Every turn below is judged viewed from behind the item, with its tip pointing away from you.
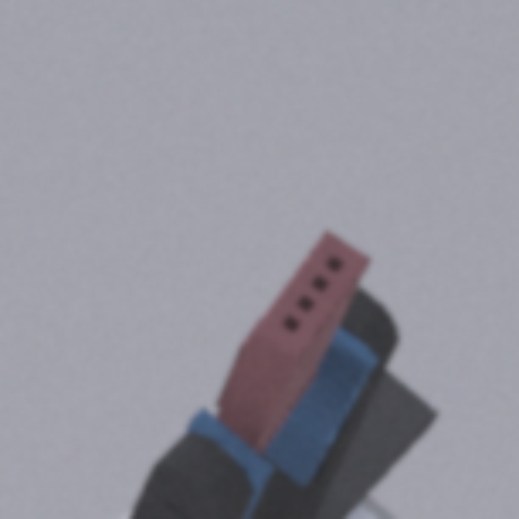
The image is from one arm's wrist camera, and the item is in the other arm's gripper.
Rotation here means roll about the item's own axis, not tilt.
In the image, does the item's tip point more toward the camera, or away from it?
toward
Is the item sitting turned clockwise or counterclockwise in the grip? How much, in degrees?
7.8° clockwise
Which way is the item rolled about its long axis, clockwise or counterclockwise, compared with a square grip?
clockwise
